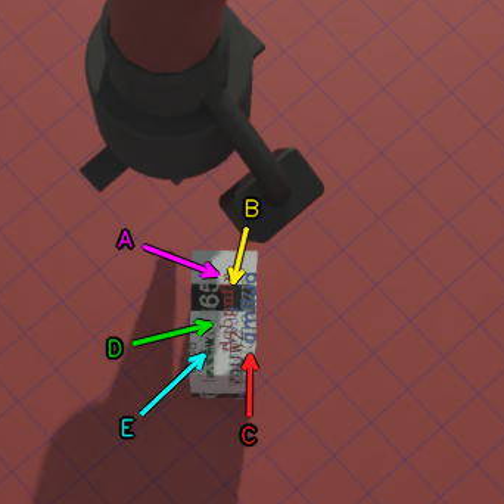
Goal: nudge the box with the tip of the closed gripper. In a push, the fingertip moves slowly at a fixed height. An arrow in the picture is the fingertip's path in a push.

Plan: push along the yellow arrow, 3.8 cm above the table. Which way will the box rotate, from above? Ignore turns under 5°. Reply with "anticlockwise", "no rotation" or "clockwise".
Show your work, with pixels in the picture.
The push goes from [246, 229] to [233, 282].
In the picture, it goes mostly down.
The center of mass is at [223, 327].
The push's line passes through the center of mass.
Pushing down, through the center of mass, slides it with almost no turn.
Answer: no rotation
